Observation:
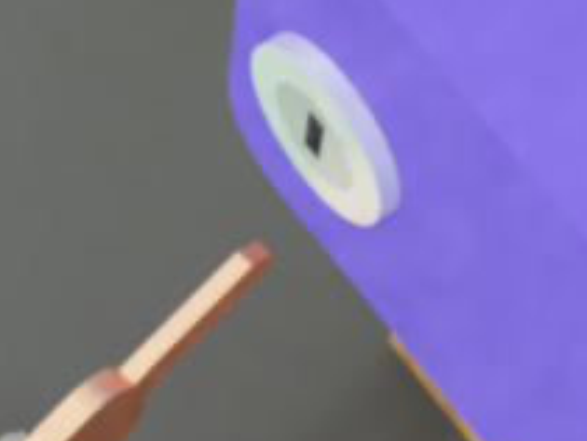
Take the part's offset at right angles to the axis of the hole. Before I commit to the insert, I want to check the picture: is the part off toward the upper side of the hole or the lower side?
It's off toward the lower side in the picture.
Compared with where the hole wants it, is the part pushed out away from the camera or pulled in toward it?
Pushed out
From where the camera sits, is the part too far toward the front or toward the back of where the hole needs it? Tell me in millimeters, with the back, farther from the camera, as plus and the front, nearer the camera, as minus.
+32.8 mm
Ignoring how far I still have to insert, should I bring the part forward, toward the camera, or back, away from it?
I should bring it forward.
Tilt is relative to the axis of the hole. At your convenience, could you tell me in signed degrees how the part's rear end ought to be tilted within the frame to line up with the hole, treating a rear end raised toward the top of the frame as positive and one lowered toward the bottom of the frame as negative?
+12°
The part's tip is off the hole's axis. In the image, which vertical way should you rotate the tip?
Down
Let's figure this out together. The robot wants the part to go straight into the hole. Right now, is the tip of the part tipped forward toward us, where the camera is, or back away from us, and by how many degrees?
Forward toward us, 6 degrees.
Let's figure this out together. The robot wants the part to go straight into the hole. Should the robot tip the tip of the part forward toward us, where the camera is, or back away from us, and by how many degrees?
Back away from us, 6 degrees.
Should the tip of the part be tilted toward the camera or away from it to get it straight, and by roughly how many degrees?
Away from the camera, 6°
